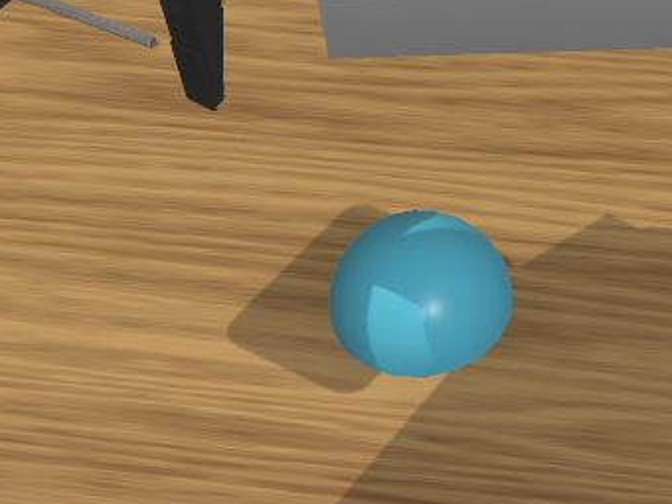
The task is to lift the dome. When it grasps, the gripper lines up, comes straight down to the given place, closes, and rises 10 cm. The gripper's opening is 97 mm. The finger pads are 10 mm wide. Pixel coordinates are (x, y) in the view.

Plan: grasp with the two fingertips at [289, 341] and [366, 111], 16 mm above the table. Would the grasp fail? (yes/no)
yes
